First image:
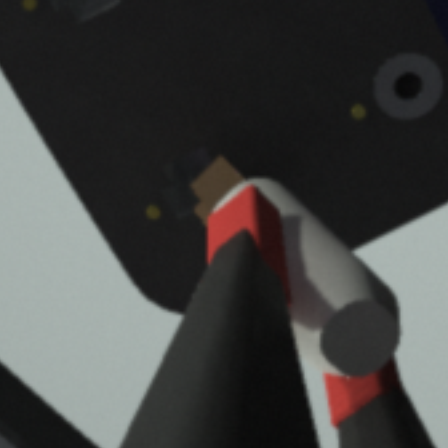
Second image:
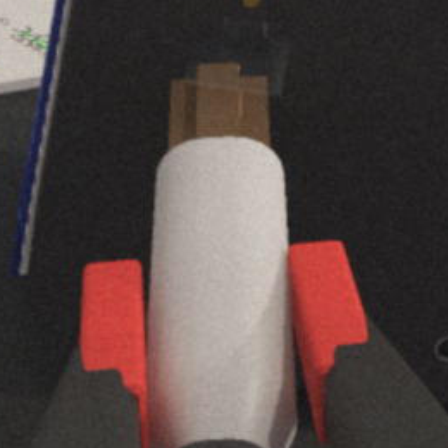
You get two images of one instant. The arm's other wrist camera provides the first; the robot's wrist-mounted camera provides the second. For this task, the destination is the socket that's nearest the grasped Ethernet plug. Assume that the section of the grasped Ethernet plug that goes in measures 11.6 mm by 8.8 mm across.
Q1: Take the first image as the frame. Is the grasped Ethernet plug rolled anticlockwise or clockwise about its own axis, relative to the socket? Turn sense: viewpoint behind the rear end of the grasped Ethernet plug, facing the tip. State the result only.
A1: anticlockwise
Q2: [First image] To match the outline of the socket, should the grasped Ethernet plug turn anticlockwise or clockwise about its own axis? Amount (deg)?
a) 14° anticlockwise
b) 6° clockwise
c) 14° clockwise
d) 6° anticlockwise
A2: c
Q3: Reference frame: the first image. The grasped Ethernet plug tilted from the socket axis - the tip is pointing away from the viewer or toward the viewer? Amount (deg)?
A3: 6° away
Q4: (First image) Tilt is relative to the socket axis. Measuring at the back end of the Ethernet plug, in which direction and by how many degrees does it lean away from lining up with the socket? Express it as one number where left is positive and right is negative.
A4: -14°
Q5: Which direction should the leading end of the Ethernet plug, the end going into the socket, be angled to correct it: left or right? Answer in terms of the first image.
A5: right
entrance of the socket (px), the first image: [202, 188]
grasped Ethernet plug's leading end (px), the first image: [229, 194]
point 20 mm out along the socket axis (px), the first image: [204, 247]
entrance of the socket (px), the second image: [238, 62]
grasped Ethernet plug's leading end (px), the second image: [220, 98]
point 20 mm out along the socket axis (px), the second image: [251, 130]
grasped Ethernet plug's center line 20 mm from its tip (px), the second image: [220, 210]
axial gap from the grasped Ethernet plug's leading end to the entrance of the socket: 2.8 mm
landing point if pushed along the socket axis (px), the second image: [219, 89]
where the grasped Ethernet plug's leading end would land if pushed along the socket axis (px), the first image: [229, 187]
